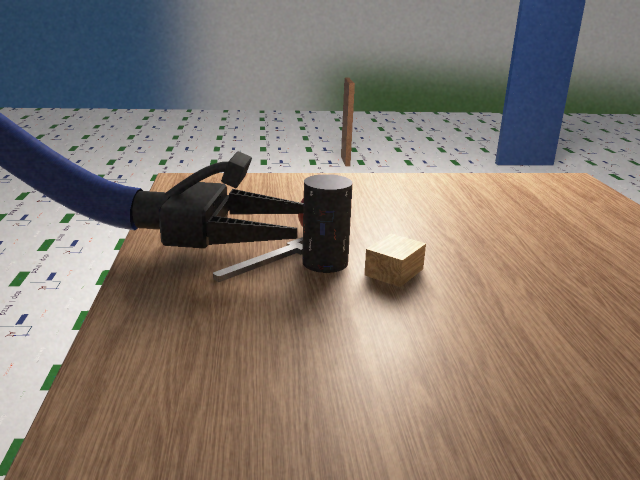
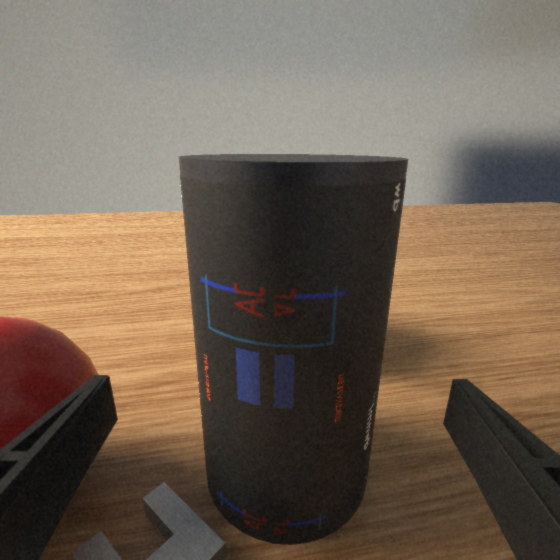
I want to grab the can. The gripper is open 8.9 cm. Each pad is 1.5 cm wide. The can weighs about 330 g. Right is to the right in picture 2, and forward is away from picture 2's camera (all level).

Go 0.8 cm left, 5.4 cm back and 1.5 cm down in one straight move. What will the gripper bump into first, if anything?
Nothing
